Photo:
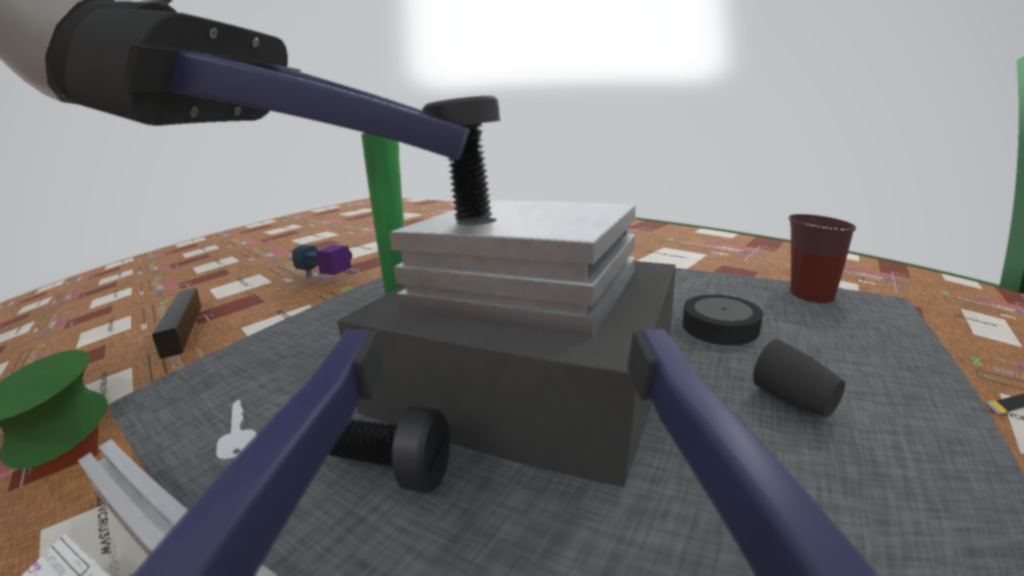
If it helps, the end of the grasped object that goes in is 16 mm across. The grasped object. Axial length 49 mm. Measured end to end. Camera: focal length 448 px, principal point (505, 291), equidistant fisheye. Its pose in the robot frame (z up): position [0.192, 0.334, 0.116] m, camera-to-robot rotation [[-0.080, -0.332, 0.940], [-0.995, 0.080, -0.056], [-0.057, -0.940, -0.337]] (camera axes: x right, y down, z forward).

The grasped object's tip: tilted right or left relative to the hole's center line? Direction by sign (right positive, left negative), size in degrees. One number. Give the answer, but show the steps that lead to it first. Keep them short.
Tip at (473, 217)
30 mm back along its center line: (464, 145)
If it were straight, that would be at (468, 144)
The difference has a component of 3.5 px left
At about 2.5 px/mm, that's 3.5 / 2.5 = 1.4 mm
Its upper end leans asin(1.4 / 30) = 3° that way, so its tip points right
Final answer: 3
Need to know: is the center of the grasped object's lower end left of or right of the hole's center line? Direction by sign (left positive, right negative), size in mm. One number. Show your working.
Tip at (473, 217), hole at (476, 221)
Gap along the axis ≈ 2.3 mm
Pushed straight in, it lands at (474, 222)
Its miss has a component of 2.5 px left
Scale that way ≈ 2.4 px/mm
Offset = 2.5 / 2.4 = 1.0 mm
Final answer: 1.0
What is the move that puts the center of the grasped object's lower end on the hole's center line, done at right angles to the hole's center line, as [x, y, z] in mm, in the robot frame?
[3.2, -1.0, 0.0]
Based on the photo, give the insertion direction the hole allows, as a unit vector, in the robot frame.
[0.00, 0.00, -1.00]
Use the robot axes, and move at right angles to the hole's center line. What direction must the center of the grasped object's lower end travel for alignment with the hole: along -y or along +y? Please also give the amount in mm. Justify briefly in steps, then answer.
Move right ≈ 1.0 mm, along [0.00, -1.00, 0.00]
Move farther from the camera ≈ 3.2 mm, along [1.00, 0.00, 0.00]
y: 1.0 × -1.0 + 3.2 × 0.0 = -1.0 mm
Final answer: -y, 1.0 mm
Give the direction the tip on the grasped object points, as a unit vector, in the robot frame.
[0.03, -0.05, -1.00]
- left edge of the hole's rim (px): (455, 222)
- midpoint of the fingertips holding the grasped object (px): (470, 143)
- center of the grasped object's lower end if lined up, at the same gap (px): (476, 215)
